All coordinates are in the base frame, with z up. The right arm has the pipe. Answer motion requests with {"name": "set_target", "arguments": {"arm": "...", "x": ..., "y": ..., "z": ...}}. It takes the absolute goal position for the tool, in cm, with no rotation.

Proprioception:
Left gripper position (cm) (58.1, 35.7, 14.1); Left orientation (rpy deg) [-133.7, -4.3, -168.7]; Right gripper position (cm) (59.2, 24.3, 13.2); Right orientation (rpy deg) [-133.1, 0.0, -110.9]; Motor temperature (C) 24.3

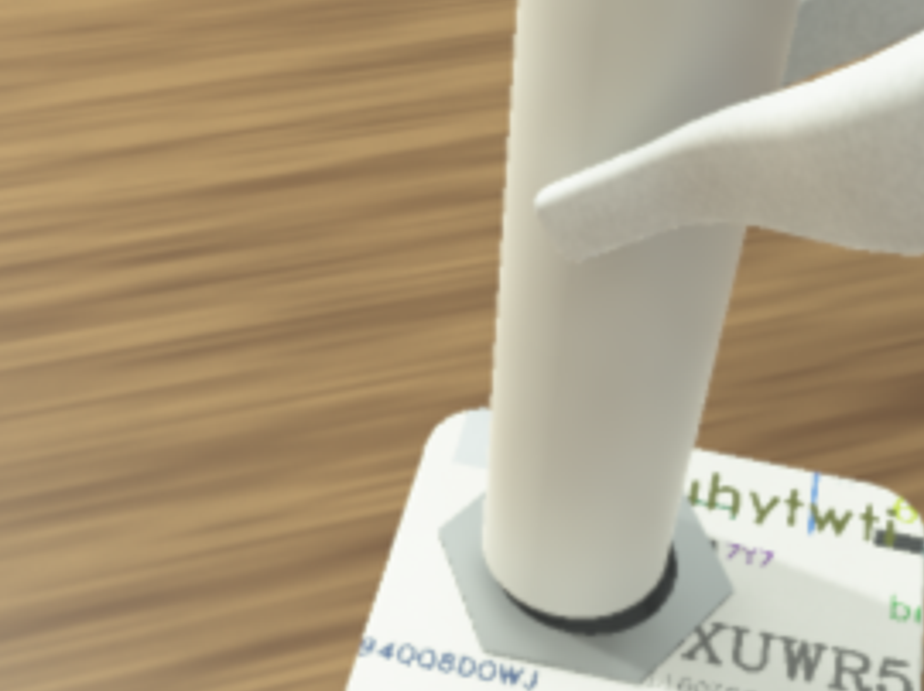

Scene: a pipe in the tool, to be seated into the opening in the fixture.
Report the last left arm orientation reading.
[-133.7, -4.3, -168.7]

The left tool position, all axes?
(58.1, 35.7, 14.1)

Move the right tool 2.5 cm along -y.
{"name": "set_target", "arguments": {"arm": "right", "x": 59.2, "y": 21.8, "z": 13.2}}

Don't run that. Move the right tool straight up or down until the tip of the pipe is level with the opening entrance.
{"name": "set_target", "arguments": {"arm": "right", "x": 59.2, "y": 24.3, "z": 13.0}}
